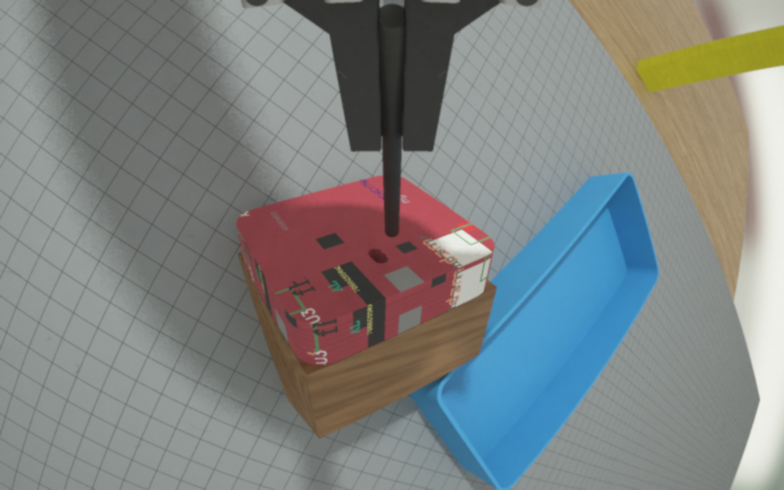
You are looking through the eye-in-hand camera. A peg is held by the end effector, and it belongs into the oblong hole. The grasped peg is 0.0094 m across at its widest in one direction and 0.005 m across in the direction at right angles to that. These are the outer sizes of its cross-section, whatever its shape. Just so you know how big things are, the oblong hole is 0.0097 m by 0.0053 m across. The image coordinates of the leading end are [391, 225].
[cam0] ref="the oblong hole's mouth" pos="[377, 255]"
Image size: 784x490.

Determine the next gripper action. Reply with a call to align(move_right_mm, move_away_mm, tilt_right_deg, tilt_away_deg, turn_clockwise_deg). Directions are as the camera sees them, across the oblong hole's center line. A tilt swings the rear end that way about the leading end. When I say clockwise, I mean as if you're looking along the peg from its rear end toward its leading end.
align(-4.7, -0.7, 2, 30, -33)
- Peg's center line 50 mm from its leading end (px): [391, 130]
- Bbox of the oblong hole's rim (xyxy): [367, 248, 388, 262]
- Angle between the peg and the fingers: 8°
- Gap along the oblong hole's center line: 1.25 cm
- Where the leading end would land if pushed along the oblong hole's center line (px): [390, 254]
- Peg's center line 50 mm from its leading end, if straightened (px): [398, 83]
